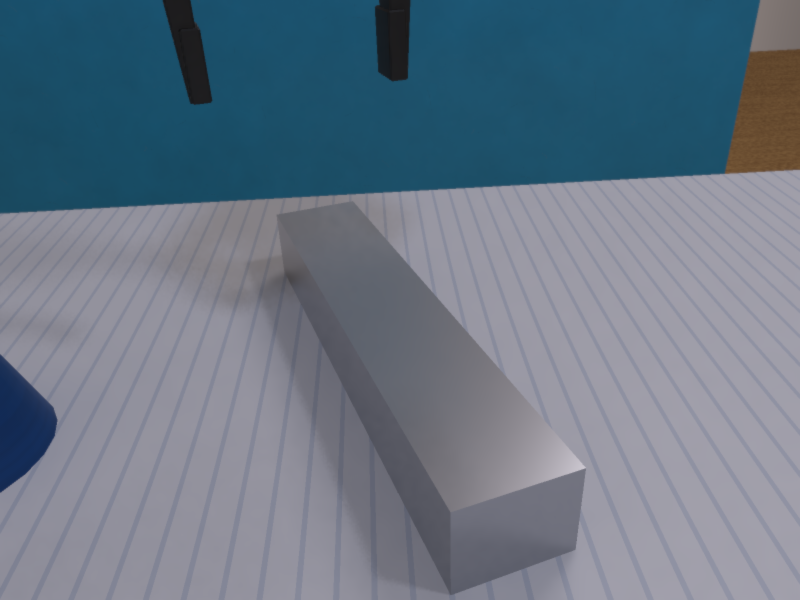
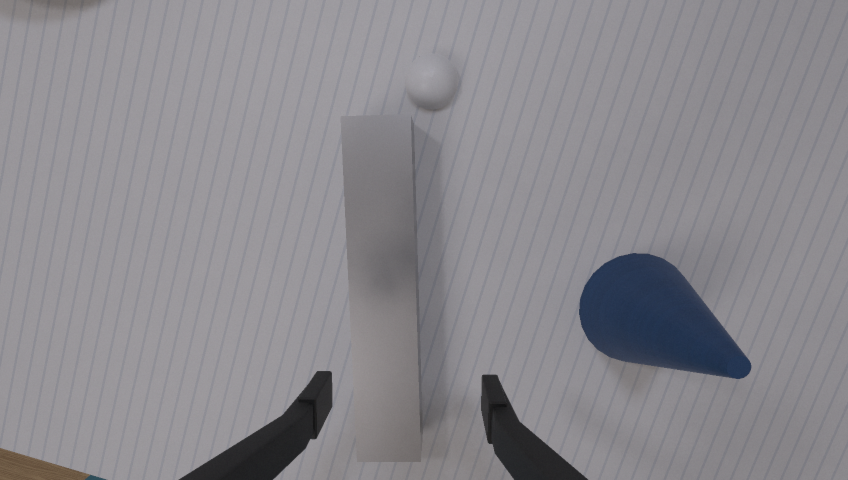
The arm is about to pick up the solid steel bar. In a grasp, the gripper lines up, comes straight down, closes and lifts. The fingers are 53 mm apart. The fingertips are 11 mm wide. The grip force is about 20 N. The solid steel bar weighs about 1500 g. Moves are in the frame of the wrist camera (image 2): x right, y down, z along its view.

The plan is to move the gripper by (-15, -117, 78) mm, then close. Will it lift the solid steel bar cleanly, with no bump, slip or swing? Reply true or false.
false
